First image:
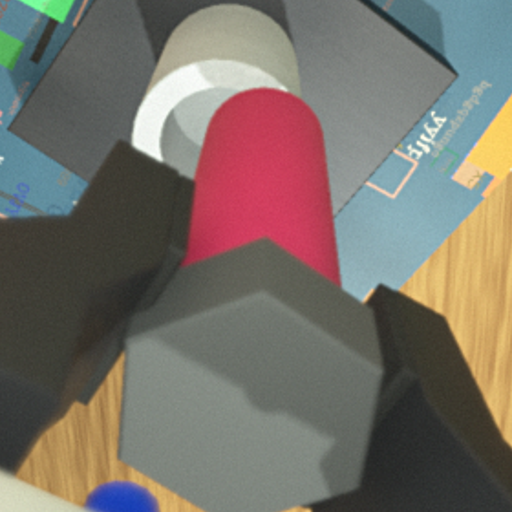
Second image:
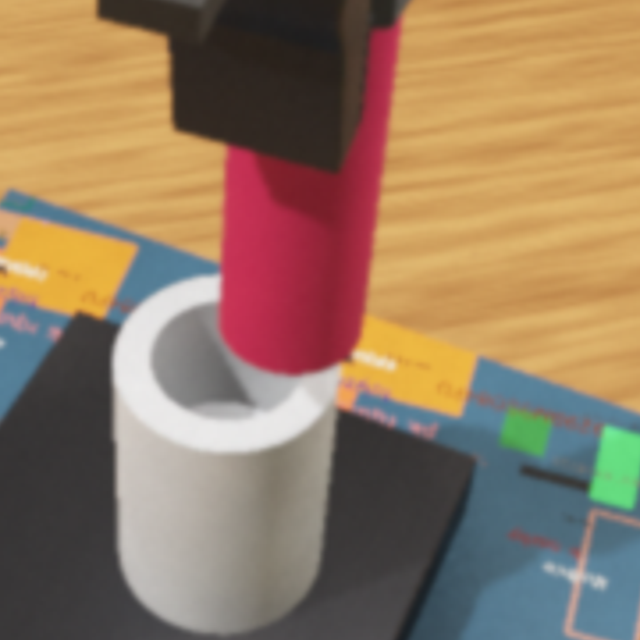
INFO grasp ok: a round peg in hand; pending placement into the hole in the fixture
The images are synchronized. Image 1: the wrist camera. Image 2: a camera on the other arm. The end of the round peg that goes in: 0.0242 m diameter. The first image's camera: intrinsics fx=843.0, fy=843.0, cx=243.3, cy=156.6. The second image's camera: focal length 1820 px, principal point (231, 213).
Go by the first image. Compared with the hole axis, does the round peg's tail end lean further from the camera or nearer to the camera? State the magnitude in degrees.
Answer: nearer, 1°
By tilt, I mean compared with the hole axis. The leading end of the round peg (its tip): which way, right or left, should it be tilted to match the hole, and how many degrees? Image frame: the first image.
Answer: Left, 2°
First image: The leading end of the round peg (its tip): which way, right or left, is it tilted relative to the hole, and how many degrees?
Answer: Right, 2°
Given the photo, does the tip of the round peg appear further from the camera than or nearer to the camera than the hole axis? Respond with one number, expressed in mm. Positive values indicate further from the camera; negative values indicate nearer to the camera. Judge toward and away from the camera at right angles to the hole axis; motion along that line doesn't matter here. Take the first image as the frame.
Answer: -8.7
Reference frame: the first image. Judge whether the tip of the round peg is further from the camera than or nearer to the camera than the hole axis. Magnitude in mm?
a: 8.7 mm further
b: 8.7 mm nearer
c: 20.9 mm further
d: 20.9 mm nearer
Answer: b
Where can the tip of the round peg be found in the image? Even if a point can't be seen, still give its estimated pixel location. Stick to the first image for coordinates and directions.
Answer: (264, 144)
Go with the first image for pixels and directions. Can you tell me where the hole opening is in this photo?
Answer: (219, 145)
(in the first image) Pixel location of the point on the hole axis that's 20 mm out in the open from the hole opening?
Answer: (215, 180)
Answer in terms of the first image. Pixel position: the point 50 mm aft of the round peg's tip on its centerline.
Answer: (256, 263)
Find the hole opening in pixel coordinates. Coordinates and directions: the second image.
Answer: (227, 358)
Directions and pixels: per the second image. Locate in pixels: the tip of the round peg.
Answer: (290, 320)
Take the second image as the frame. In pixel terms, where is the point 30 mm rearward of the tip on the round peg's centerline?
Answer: (302, 189)
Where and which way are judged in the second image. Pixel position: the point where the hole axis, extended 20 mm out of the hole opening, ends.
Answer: (230, 283)
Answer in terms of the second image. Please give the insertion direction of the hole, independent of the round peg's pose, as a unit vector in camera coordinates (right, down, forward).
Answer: [-0.03, 0.69, 0.72]
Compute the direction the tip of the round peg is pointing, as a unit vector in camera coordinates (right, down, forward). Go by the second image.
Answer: [-0.03, 0.71, 0.70]
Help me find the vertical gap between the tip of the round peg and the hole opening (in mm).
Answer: 20.2 mm
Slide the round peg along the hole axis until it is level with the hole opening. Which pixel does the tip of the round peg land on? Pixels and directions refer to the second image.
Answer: (285, 396)
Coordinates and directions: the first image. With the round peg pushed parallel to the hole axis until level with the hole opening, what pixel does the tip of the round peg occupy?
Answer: (264, 111)
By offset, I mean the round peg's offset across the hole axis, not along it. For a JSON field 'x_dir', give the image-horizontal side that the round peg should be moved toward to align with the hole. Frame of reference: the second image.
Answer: left
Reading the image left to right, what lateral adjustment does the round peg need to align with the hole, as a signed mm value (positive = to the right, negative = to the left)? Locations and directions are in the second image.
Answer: -10.4 mm
